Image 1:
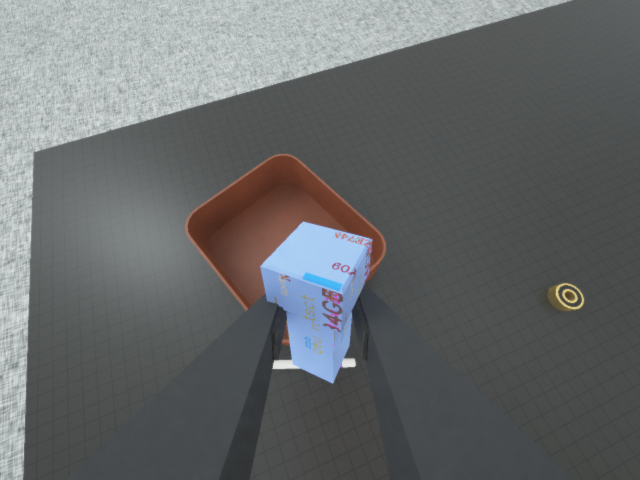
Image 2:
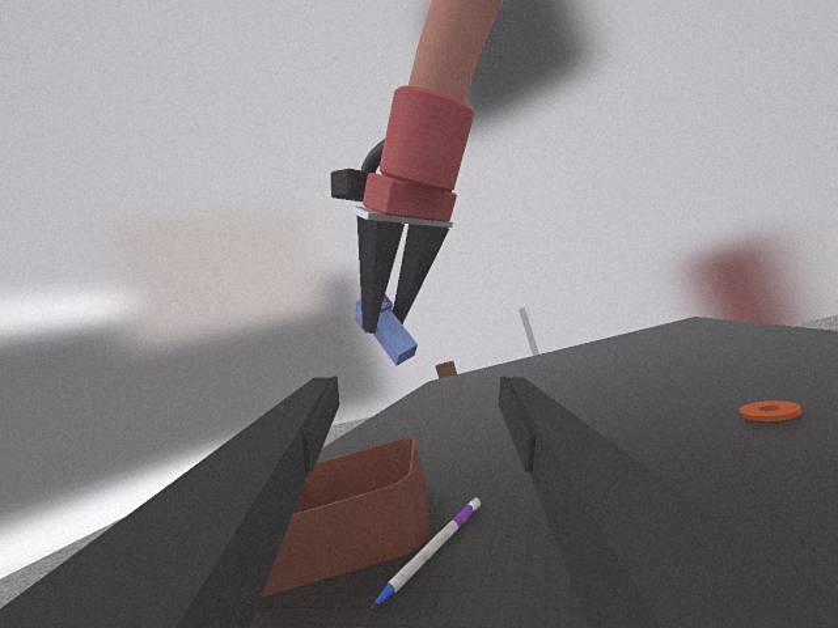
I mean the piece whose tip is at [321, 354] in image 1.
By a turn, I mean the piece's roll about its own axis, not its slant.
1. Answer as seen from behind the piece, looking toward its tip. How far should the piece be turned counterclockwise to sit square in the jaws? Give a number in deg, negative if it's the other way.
+26

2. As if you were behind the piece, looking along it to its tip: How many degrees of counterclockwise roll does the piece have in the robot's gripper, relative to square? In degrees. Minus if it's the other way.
-26

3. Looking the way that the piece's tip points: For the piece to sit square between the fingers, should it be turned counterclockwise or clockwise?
counterclockwise
